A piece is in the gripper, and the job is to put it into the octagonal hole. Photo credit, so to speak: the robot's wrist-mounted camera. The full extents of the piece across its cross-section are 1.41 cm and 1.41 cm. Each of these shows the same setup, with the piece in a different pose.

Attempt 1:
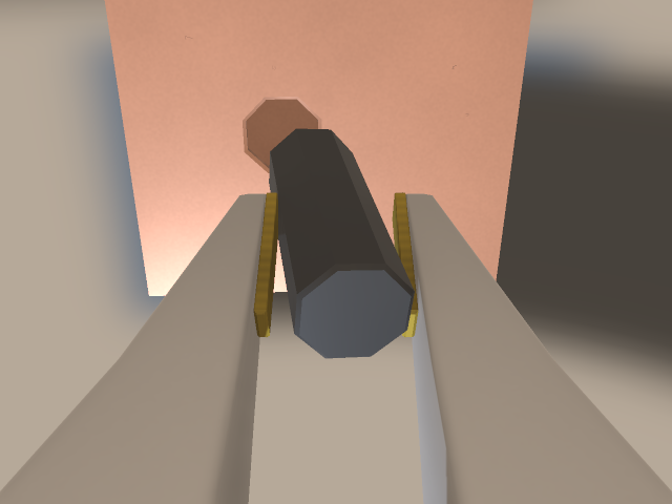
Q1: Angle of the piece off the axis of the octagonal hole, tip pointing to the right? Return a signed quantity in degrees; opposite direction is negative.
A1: -5
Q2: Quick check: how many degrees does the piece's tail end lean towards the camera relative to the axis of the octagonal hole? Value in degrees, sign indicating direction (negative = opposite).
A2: -6
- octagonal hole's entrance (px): [282, 135]
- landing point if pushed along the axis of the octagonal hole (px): [306, 127]

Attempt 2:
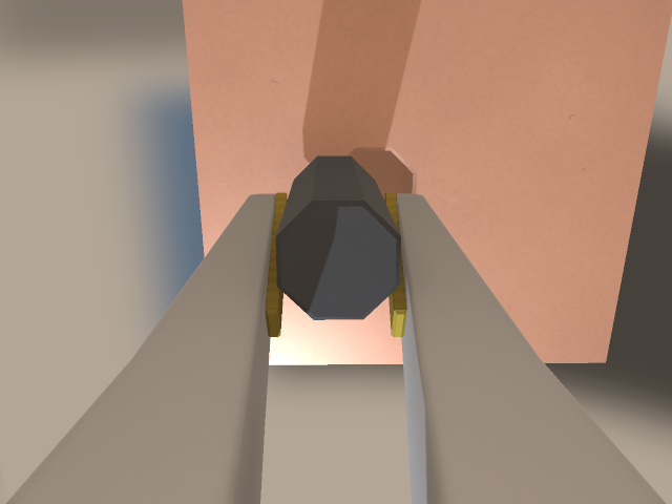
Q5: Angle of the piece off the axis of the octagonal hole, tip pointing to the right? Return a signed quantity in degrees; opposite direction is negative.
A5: -1
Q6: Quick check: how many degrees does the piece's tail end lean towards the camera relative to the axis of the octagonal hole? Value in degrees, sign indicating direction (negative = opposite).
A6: 7
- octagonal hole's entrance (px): [372, 191]
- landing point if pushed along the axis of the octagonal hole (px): [333, 187]

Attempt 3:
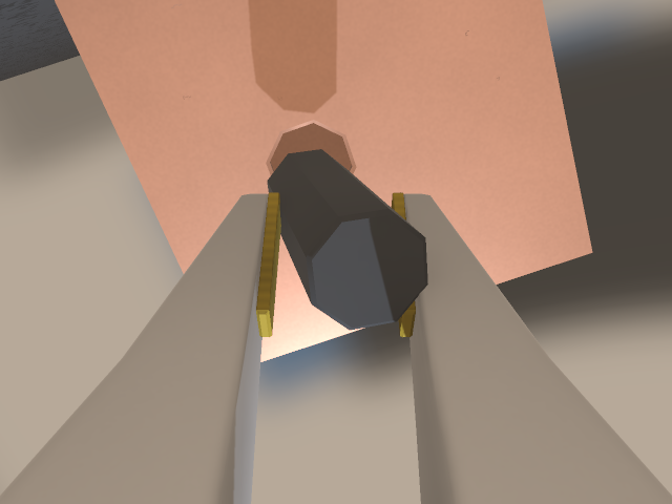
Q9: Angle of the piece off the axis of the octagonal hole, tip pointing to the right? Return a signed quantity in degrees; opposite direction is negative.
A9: -8
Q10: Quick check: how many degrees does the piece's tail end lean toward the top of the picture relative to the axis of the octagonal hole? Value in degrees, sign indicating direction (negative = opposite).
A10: 3
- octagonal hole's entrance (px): [311, 165]
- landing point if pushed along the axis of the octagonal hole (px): [307, 172]

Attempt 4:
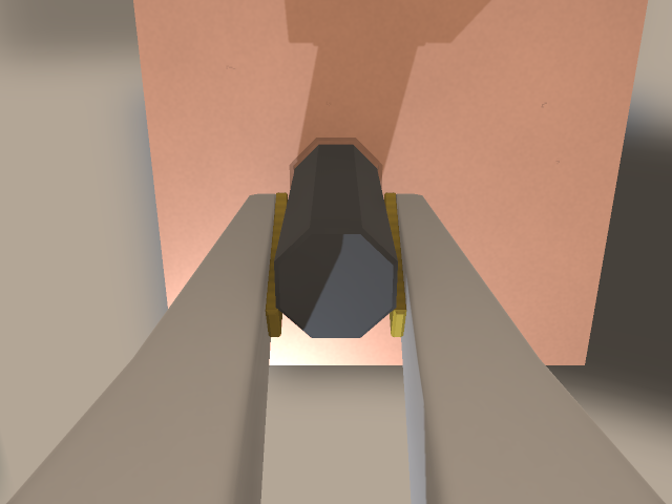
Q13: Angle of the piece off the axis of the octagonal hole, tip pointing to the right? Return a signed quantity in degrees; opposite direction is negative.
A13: 0
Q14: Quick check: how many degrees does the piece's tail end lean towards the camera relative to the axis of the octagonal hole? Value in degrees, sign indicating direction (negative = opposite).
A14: 0
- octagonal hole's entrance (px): [335, 183]
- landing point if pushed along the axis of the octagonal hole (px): [335, 183]
